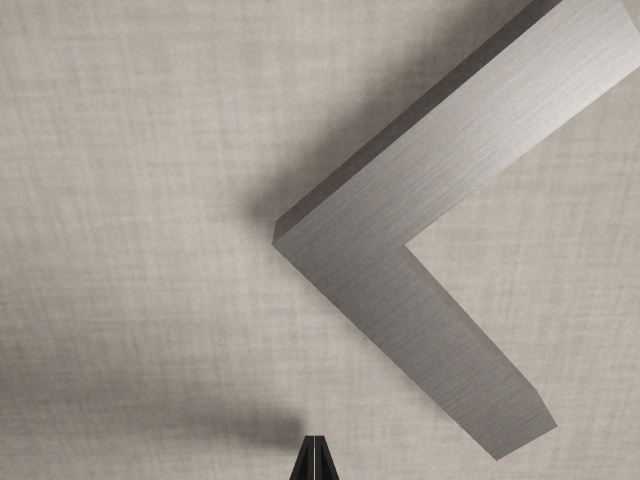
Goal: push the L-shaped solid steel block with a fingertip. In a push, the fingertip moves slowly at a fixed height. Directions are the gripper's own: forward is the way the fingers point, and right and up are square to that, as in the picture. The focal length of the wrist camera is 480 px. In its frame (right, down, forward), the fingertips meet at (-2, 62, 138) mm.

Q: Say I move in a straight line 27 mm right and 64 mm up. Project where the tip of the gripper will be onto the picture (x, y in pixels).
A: (433, 258)

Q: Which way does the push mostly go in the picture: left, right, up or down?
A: up

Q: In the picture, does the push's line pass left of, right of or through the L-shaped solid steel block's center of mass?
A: Through it

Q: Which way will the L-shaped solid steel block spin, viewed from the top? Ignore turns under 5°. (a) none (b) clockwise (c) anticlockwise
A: a

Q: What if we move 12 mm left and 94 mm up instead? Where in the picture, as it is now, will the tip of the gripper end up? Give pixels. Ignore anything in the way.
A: (255, 128)
